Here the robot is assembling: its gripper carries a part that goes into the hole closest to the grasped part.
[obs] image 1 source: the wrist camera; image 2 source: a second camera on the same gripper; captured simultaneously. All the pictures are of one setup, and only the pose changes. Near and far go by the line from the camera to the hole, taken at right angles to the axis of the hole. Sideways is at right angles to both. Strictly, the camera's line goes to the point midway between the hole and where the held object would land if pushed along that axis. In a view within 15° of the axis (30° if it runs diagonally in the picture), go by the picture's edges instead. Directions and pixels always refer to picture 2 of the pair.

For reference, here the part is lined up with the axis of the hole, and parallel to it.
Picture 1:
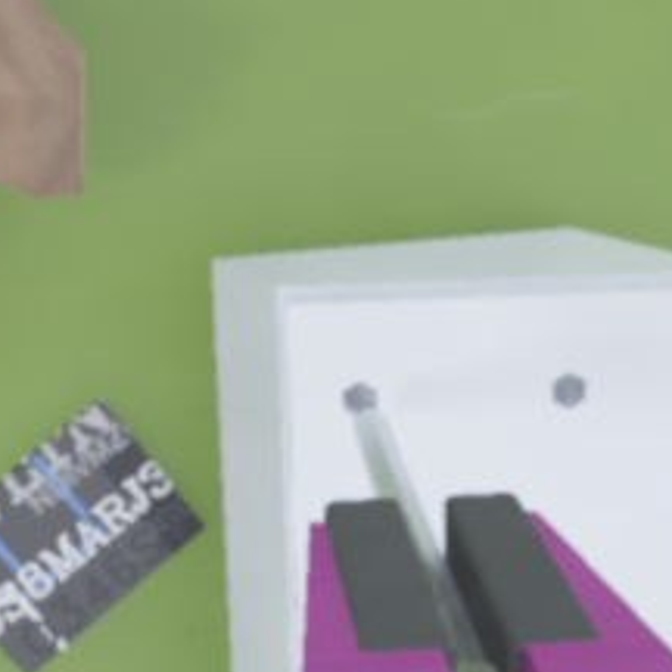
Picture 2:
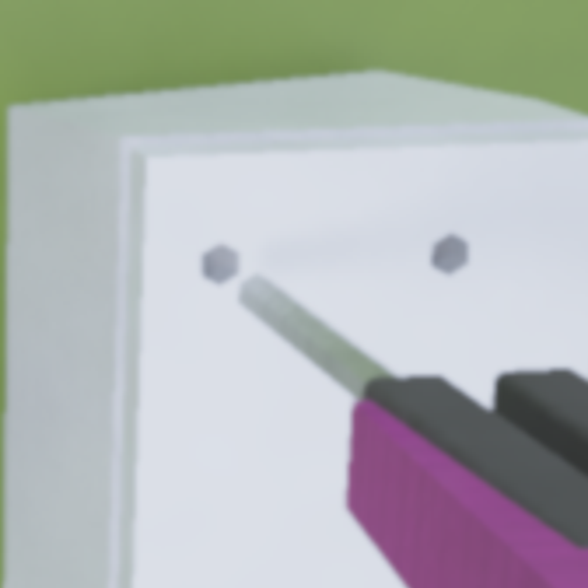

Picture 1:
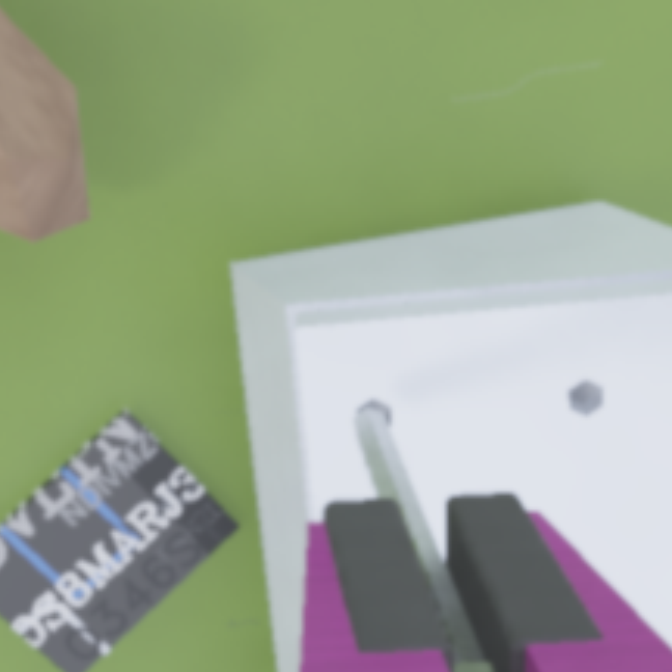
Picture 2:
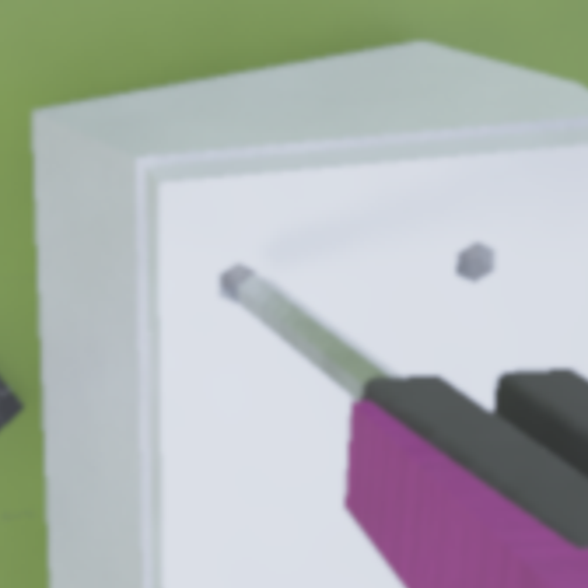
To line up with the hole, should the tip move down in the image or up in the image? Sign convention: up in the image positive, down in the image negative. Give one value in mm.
-3
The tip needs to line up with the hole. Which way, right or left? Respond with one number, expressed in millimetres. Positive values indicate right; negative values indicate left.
1
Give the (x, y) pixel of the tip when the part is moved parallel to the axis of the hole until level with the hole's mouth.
[231, 260]
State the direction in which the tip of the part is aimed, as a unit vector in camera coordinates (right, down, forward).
[-0.10, -0.29, 0.95]

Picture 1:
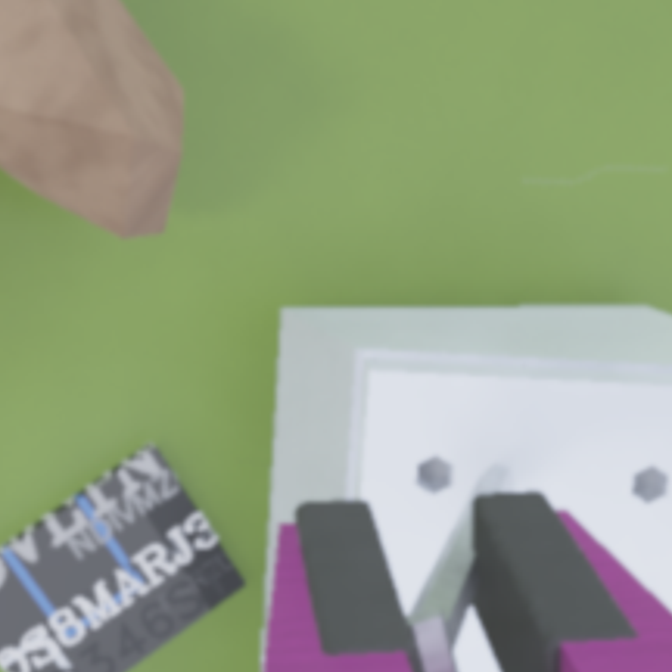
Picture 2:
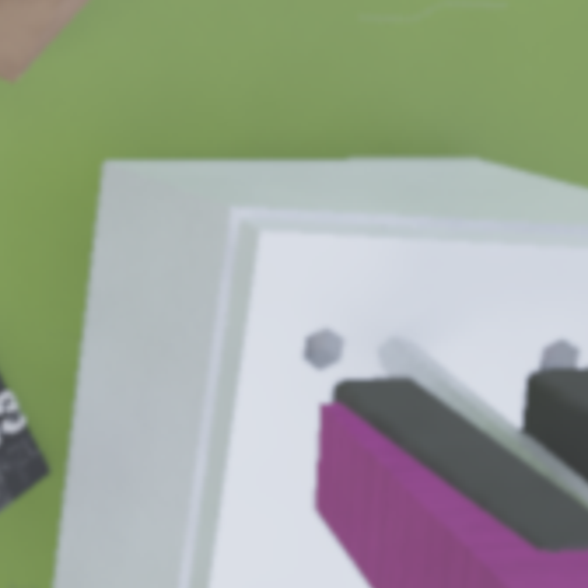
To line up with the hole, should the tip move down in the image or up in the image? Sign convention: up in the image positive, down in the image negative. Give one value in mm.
0
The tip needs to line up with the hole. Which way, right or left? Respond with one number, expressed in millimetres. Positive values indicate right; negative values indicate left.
-7
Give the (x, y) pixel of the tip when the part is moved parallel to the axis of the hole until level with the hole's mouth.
[390, 350]
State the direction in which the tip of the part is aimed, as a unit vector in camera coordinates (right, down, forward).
[0.13, -0.16, 0.98]

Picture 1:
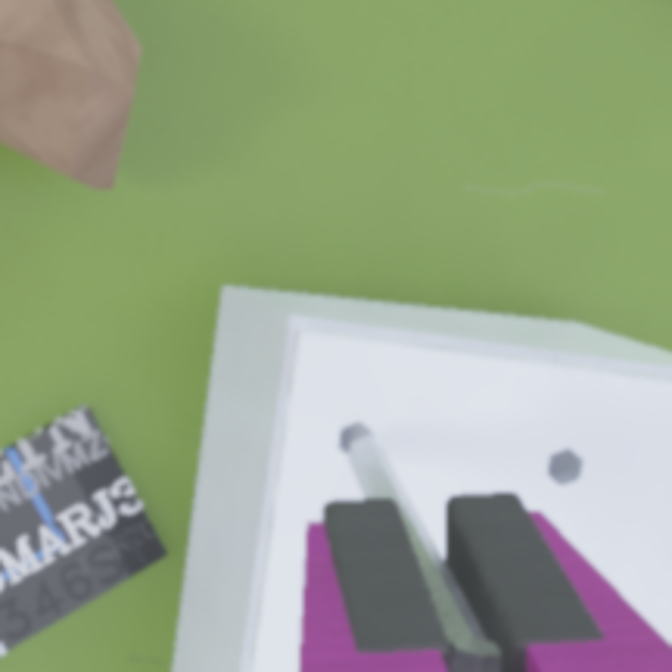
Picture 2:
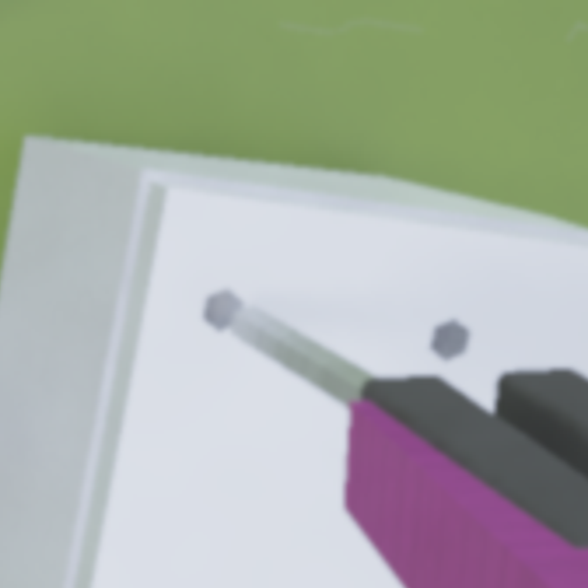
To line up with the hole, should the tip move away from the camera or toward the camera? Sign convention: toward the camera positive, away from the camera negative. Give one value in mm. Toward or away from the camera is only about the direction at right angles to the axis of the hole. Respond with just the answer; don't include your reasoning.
0
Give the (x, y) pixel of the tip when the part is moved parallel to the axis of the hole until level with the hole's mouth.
[225, 310]
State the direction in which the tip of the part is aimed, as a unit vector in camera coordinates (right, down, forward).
[-0.11, -0.22, 0.97]

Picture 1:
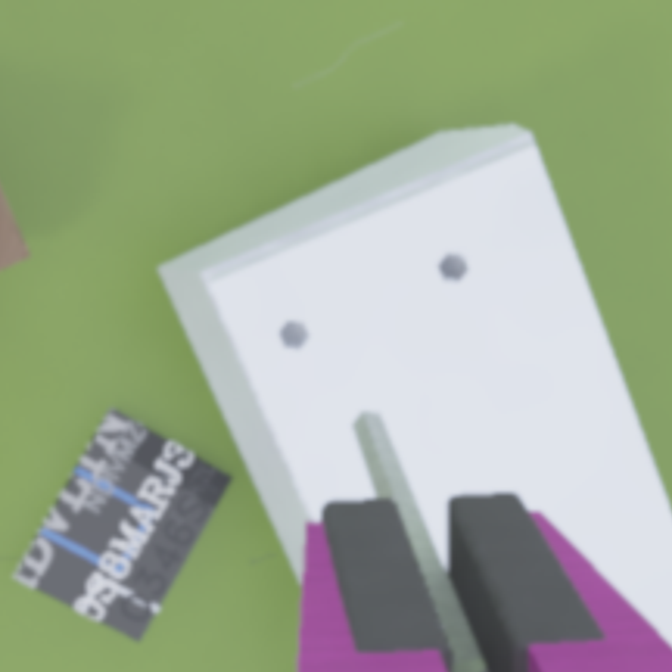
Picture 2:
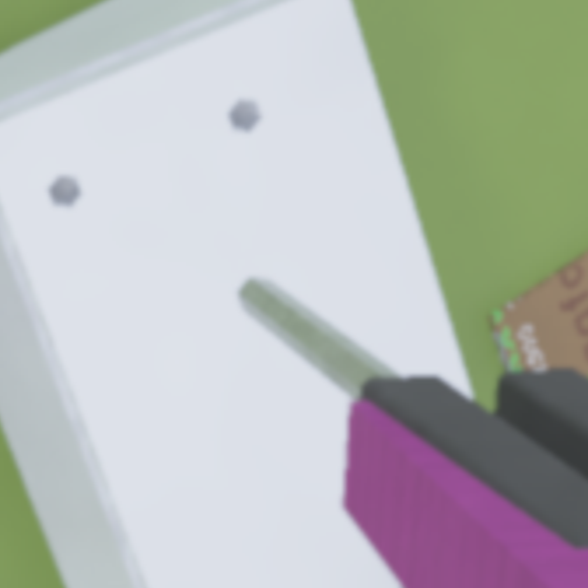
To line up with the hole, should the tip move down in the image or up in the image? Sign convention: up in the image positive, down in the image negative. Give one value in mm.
-2
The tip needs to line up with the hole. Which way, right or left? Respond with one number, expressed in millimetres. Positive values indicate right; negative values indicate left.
-6
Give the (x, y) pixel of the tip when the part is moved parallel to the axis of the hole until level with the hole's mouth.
[106, 178]
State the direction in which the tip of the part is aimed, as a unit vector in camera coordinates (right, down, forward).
[-0.10, -0.29, 0.95]

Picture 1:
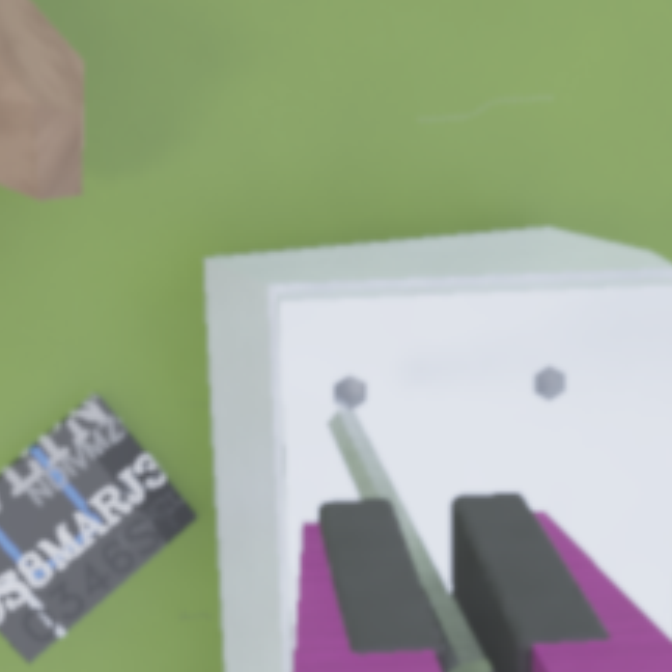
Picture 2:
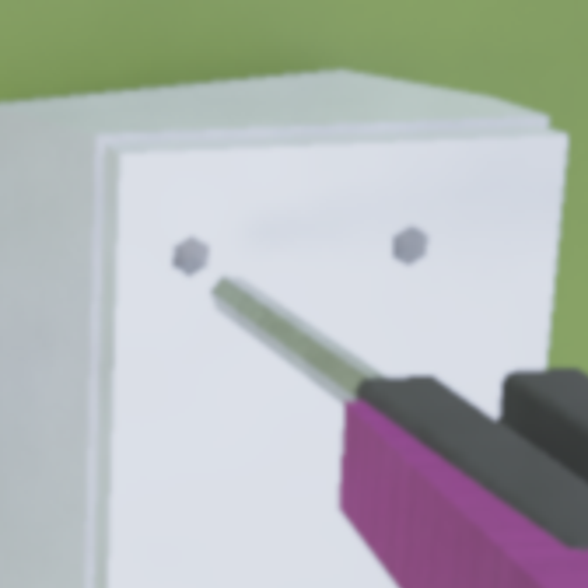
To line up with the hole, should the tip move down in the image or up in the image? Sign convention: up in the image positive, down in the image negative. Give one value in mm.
-1
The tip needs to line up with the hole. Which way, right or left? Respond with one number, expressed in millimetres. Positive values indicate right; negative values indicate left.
3
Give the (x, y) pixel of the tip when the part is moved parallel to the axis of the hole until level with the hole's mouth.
[167, 246]
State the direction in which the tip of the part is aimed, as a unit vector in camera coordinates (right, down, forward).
[-0.14, -0.29, 0.95]
